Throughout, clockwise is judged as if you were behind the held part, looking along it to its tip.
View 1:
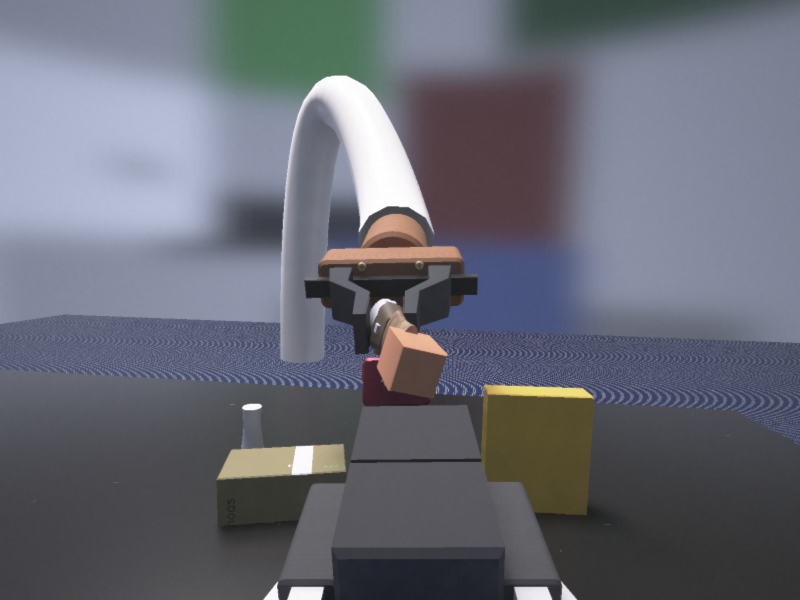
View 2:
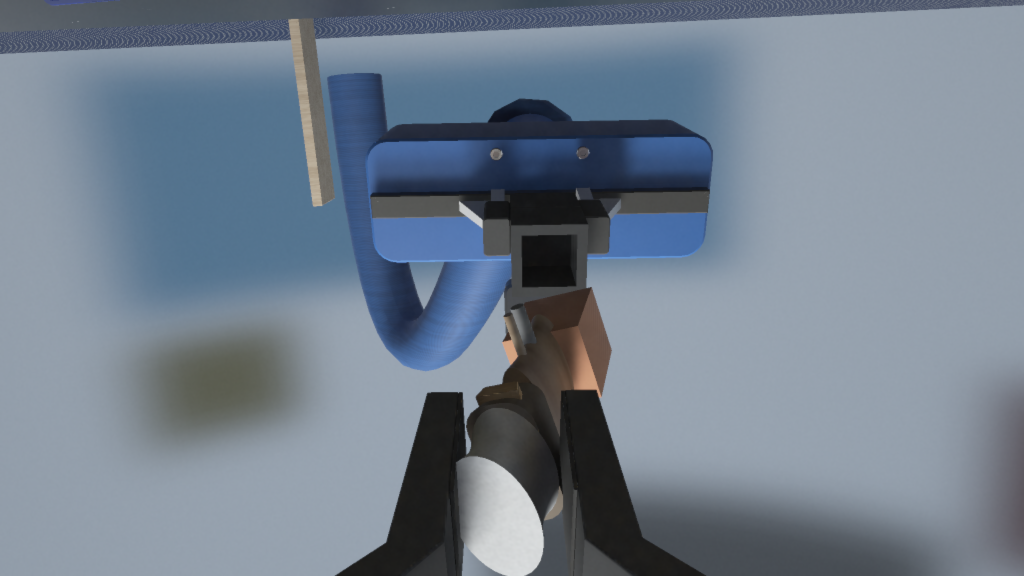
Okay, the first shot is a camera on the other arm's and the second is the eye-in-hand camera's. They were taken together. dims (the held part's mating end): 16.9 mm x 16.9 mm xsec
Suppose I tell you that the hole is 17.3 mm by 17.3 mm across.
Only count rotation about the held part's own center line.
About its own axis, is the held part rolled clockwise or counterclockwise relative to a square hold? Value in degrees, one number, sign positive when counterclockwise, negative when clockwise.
18.5

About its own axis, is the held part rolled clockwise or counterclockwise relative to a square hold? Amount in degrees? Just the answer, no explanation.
18.5 degrees counterclockwise

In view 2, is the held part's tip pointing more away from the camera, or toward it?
Away
